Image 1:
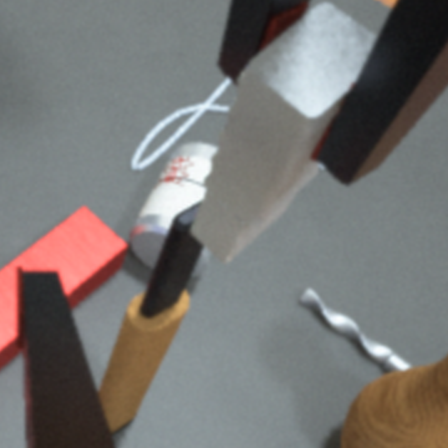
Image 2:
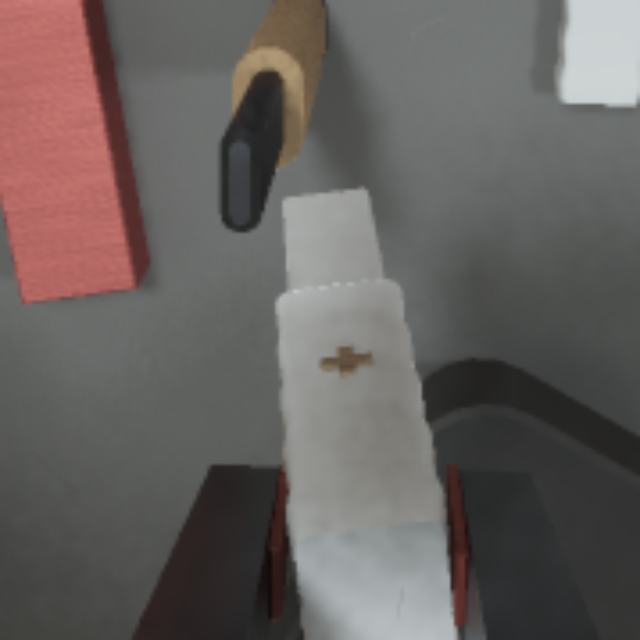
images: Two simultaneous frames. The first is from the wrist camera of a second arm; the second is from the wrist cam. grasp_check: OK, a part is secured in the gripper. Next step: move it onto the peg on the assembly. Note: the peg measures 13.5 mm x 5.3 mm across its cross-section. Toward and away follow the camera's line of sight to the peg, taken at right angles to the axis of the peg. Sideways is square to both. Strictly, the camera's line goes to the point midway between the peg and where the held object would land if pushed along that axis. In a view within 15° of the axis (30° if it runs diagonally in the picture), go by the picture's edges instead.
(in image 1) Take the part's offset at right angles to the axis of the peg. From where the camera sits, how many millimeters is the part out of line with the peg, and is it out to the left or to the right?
8.3 mm, to the right
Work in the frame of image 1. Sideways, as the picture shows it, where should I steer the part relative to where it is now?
Further left
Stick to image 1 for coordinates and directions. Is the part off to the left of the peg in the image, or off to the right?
It's off to the right.
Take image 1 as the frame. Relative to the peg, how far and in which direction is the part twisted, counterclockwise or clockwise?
It's twisted 7° counterclockwise.
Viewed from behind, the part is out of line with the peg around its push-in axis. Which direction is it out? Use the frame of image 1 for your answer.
Counterclockwise
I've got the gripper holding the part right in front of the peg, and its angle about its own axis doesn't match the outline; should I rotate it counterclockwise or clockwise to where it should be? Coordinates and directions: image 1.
Rotate it 7° clockwise.
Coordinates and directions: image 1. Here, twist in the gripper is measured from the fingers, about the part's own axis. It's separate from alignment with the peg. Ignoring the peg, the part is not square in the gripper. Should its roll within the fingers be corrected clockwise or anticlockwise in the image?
Clockwise
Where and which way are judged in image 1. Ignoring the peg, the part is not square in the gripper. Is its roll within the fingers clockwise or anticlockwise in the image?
Anticlockwise
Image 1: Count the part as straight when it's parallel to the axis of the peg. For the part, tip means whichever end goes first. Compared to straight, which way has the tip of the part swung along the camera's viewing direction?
Away from the camera
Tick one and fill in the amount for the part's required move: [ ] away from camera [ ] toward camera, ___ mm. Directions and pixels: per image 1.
Away from camera, 10.5 mm
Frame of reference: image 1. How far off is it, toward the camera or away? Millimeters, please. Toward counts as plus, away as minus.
+10.5 mm
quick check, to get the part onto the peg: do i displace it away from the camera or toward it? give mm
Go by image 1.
away from the camera, 10.5 mm
